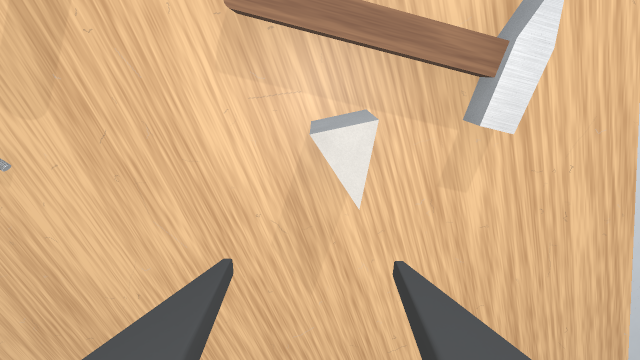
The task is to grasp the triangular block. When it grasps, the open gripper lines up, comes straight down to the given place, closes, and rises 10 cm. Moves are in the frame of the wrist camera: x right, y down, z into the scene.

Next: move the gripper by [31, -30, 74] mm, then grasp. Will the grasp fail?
No

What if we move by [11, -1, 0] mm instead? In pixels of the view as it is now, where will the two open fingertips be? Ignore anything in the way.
[260, 263] and [420, 265]

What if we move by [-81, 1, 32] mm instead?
[89, 249] and [215, 251]

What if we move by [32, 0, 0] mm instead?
[313, 265] and [473, 268]

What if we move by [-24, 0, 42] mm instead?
[211, 243] and [329, 244]

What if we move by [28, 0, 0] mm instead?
[304, 265] and [464, 268]

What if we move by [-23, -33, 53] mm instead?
[220, 181] and [330, 183]

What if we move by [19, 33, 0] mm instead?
[281, 351] and [441, 352]

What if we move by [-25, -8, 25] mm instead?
[195, 232] and [327, 234]
